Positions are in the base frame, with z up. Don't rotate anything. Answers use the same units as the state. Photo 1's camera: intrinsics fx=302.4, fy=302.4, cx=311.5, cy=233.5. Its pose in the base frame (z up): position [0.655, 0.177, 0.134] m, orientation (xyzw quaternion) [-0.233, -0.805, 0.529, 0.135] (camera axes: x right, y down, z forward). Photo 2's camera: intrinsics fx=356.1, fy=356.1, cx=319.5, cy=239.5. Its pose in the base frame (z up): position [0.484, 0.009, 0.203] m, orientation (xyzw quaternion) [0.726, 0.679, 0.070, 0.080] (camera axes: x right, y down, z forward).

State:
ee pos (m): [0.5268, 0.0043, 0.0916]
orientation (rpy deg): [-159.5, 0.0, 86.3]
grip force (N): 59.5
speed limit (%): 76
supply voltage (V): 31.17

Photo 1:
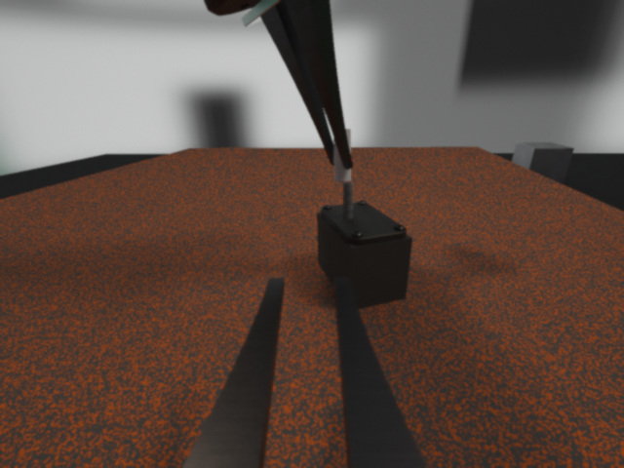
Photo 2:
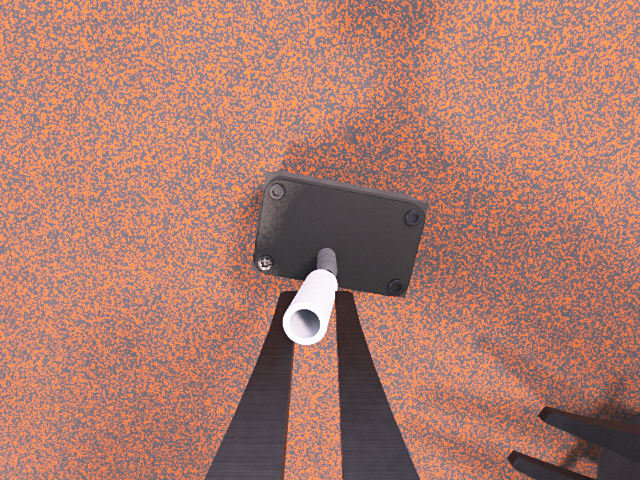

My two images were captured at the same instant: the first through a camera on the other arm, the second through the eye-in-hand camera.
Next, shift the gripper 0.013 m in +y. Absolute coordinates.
[0.5268, 0.0173, 0.0916]
